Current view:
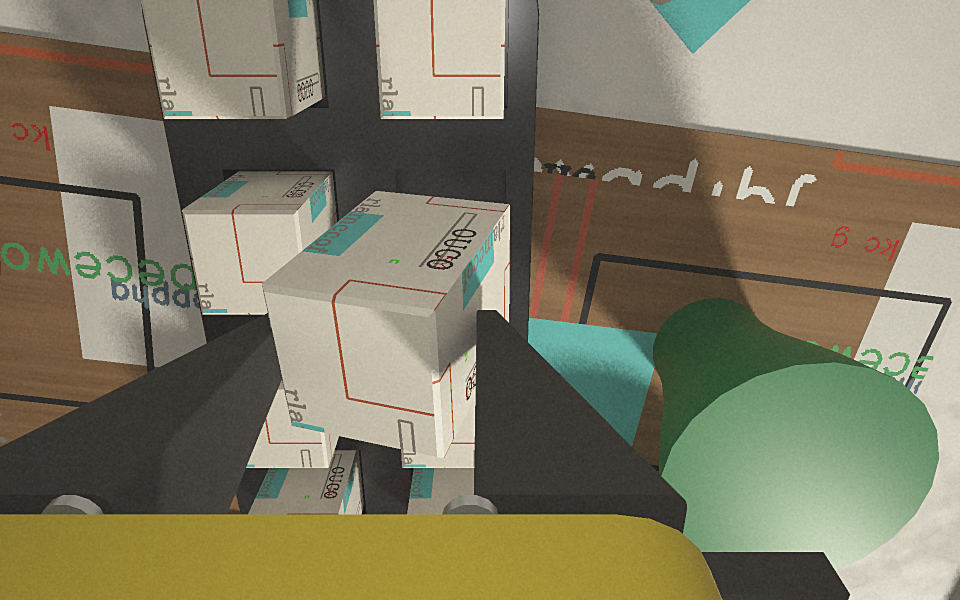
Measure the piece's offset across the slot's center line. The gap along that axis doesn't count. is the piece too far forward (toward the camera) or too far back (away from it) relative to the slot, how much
too far forward, 12 mm

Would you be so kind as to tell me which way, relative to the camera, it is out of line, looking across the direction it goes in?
Toward the camera

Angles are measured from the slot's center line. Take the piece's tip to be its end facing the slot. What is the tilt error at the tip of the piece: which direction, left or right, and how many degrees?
Right, 16°

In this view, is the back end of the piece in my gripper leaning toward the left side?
Yes

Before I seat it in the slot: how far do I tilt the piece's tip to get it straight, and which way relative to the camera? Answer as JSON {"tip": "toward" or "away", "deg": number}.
{"tip": "away", "deg": 9}

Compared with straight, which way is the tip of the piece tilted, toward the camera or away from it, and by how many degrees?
Toward the camera, 9°

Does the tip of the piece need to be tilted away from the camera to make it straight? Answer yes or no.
yes
